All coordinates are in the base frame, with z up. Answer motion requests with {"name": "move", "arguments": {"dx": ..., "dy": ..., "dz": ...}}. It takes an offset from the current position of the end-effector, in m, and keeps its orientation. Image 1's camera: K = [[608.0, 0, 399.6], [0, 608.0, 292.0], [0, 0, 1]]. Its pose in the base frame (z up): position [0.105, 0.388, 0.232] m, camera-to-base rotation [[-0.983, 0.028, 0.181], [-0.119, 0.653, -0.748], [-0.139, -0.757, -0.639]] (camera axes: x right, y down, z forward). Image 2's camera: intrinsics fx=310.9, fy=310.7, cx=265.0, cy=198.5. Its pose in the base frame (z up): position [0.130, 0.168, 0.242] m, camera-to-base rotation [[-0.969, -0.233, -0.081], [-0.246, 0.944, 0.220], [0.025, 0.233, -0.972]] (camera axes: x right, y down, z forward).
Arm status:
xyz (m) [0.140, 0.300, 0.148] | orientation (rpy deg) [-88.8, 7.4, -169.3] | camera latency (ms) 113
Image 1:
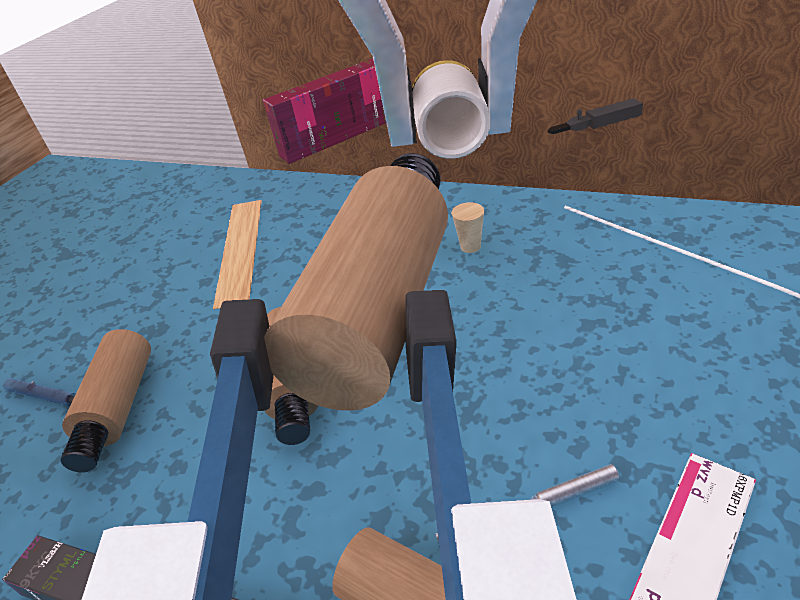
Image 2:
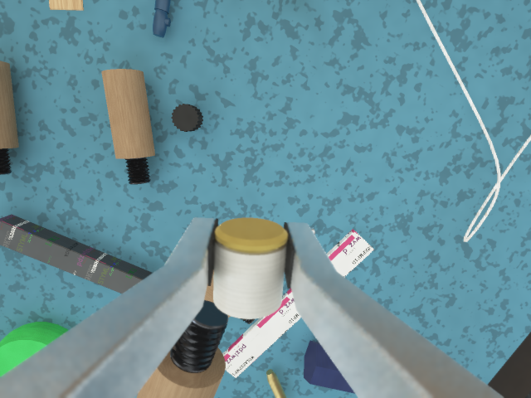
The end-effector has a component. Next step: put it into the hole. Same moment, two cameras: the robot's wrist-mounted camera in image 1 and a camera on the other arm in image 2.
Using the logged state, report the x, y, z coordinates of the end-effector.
[0.140, 0.300, 0.148]
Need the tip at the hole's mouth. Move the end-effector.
{"name": "move", "arguments": {"dx": -0.011, "dy": -0.014, "dz": 0.008}}
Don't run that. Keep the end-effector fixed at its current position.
{"name": "move", "arguments": {"dx": 0.000, "dy": 0.000, "dz": 0.000}}
